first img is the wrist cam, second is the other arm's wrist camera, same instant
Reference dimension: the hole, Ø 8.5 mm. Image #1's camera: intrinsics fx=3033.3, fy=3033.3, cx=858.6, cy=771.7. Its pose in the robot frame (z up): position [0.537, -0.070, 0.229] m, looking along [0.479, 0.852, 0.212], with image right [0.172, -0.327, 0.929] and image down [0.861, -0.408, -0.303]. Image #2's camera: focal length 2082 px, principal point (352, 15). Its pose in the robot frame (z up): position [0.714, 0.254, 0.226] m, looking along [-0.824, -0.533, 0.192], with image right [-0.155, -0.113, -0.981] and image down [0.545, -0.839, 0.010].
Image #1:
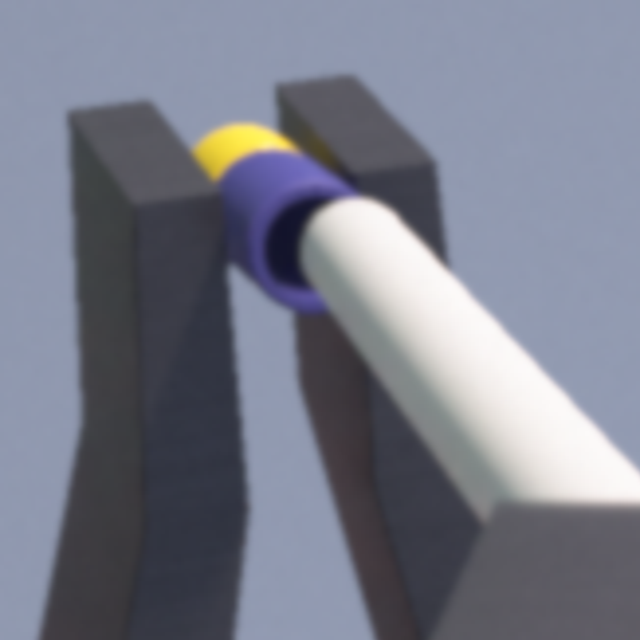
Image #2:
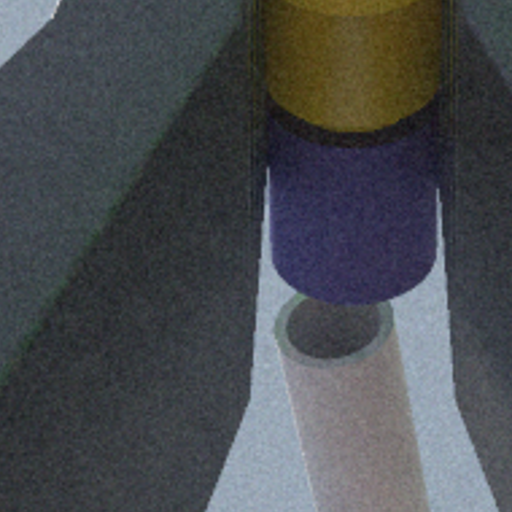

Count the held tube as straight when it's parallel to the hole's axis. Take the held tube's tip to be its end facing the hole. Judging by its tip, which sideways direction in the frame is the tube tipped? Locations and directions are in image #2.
Left

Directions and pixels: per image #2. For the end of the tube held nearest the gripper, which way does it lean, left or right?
right

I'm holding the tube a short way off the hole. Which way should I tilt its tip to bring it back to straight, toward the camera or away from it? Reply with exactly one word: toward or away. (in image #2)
away

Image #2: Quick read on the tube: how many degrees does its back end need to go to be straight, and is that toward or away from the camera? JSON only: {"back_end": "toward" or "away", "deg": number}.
{"back_end": "toward", "deg": 4}

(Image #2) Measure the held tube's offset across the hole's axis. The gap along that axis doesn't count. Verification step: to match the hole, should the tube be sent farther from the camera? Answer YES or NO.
NO

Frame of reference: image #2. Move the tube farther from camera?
No

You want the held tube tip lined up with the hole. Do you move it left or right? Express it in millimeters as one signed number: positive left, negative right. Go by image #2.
-1.4

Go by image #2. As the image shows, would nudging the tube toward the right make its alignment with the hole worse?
No

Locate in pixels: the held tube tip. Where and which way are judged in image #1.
(355, 253)

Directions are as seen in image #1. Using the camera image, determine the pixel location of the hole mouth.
(314, 248)

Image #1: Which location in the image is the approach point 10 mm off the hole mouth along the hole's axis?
(350, 277)

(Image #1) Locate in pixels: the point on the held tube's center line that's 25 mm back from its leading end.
(407, 316)

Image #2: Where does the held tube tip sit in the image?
(333, 323)

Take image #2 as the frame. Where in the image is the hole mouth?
(353, 253)

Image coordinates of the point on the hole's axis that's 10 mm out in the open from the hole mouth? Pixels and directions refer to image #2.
(354, 366)

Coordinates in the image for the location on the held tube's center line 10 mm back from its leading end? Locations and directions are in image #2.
(354, 421)

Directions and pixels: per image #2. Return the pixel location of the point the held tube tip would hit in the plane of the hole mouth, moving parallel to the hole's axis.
(332, 244)

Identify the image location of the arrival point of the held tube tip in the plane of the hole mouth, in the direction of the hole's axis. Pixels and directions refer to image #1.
(330, 233)

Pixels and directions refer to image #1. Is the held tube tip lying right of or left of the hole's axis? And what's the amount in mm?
1.3 mm right

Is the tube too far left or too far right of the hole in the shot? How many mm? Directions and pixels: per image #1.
Right, 1.3 mm
